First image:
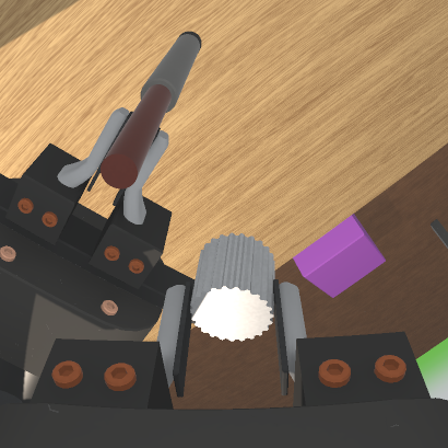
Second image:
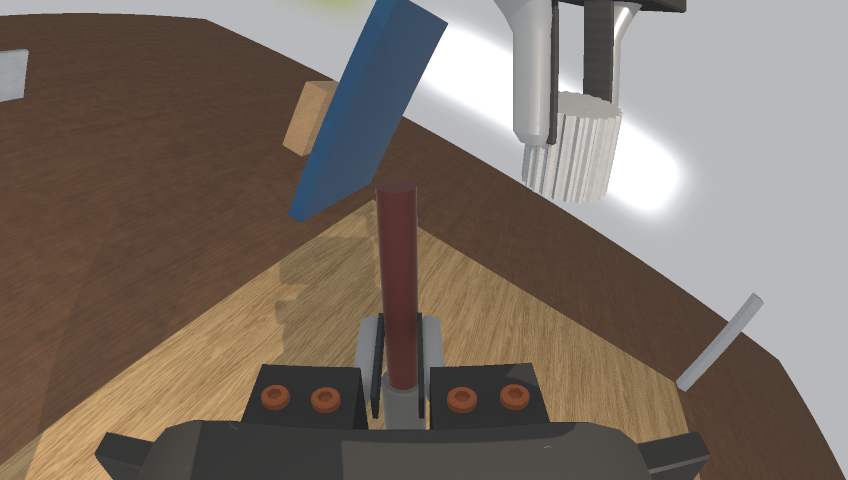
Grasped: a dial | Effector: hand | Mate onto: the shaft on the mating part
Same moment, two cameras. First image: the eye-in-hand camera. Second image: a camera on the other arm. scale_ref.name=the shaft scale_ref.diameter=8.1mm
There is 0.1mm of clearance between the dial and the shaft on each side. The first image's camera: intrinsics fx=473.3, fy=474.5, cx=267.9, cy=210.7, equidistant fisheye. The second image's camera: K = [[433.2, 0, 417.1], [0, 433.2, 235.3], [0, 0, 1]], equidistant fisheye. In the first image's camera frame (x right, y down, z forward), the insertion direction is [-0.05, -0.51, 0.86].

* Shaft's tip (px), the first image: (118, 171)
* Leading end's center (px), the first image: (237, 262)
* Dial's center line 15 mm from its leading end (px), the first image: (231, 313)
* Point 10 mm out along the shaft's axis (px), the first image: (107, 195)
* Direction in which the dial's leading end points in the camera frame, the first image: [0.03, -0.60, 0.80]
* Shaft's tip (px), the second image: (396, 185)
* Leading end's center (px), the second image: (564, 181)
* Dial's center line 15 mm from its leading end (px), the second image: (575, 107)
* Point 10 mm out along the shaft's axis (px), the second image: (394, 135)
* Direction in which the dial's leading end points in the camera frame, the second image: [0.01, 0.83, 0.56]
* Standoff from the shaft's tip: 2.3 mm
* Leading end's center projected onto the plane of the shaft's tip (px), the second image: (563, 192)
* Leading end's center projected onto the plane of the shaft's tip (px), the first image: (237, 256)
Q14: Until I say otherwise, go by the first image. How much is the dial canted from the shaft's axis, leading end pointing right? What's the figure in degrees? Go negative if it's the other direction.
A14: +2
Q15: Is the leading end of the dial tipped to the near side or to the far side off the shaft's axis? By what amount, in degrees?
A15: Near side, 7°
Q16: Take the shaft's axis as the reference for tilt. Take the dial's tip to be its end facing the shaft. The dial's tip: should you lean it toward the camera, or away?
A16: away
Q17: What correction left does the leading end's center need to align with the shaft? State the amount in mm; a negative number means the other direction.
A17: +29.0
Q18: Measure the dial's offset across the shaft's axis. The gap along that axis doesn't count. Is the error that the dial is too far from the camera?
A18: Yes
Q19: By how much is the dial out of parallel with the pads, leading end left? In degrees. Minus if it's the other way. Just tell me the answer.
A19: -4
